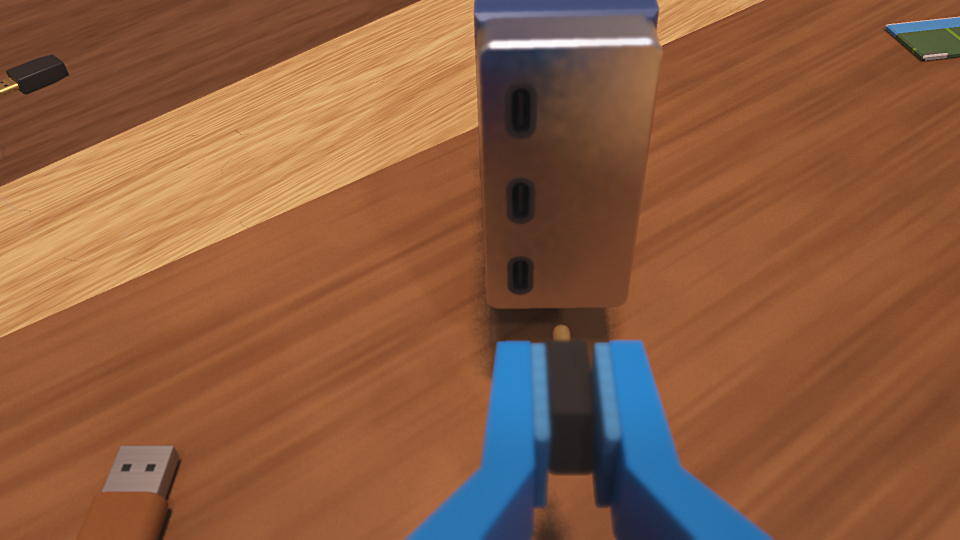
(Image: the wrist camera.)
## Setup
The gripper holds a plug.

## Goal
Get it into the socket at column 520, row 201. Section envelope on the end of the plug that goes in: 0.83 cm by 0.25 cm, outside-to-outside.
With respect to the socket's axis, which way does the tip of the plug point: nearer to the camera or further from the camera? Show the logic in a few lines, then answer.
If it were straight, the plug would be seen about 50° from end-on
It's seen about 32° from end-on
Its tail end leans 50 - 32 = 18° nearer to the camera, so its tip points further from the camera
So: further
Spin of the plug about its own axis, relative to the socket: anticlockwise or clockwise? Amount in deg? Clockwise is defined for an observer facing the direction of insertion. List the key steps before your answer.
Across its tip, its midline runs from (553, 346) to (568, 346)
Matched to the socket, that would run from (553, 346) to (568, 346)
So it's rolled about 0°
So: 0°
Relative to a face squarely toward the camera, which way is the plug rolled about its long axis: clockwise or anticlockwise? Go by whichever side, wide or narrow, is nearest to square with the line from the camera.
clockwise
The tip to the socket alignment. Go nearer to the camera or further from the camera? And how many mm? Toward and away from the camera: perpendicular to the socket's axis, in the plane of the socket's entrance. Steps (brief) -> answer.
Tip at (560, 346), socket at (520, 201)
Gap along the axis ≈ 32.5 mm
Pushed straight in, it lands at (551, 217)
Its miss has a component of 18.1 px further from the camera
Scale that way ≈ 4.03 px/mm
Offset = 18.1 / 4.03 = 4.5 mm
So: 4.5 mm nearer
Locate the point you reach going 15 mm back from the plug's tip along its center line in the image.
(566, 401)
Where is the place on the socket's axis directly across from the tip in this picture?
(524, 329)
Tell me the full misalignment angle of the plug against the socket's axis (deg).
18
